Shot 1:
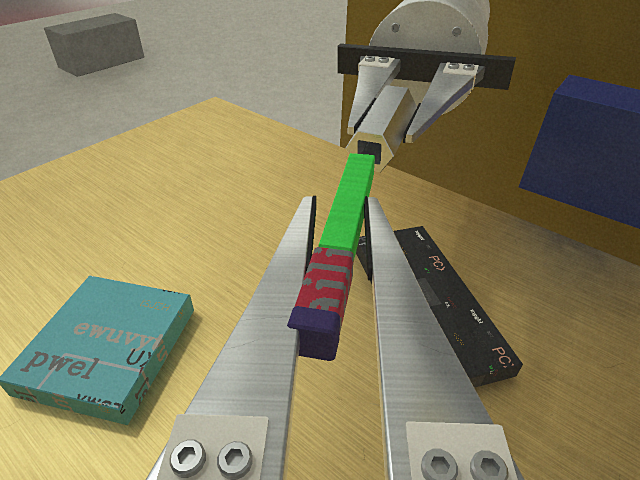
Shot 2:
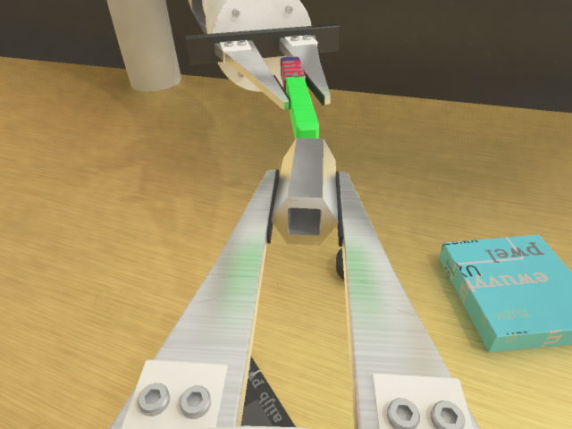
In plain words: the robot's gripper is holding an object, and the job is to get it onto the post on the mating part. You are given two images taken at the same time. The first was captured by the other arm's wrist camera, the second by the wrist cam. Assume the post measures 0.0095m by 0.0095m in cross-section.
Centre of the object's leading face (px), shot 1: (369,152)
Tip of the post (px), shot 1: (362,163)
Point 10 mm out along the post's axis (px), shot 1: (365,151)
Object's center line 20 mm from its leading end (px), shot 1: (382,128)
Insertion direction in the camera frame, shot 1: [-0.21, 0.62, -0.76]
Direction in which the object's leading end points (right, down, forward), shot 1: [-0.37, 0.66, -0.66]
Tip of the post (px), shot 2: (307,137)
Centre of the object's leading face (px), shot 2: (309,159)
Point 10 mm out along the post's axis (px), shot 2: (311,149)
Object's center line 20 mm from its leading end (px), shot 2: (307,184)
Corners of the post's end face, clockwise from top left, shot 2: (298,129), (317,128), (316,145), (298,146)
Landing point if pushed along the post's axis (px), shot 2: (305,142)
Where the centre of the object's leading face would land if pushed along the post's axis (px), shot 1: (364,169)

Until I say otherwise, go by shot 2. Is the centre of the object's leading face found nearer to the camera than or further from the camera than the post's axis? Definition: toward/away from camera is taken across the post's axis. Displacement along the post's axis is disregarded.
Further

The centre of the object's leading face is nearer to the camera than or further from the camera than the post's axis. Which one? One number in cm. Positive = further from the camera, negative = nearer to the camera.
0.19

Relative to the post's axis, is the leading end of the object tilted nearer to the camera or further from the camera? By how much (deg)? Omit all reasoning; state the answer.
Further, 7 deg

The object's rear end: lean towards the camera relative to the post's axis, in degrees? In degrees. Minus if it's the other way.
7

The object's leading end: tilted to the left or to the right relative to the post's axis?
Right

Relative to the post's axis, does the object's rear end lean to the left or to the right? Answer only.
Left

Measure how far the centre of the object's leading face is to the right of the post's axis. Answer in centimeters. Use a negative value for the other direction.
-0.15

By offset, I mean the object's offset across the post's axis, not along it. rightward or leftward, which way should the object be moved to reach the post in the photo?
rightward

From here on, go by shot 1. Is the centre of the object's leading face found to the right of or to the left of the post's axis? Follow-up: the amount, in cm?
Right, 0.14 cm

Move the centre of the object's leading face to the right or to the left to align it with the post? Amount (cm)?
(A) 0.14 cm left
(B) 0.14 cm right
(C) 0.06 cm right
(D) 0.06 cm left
A
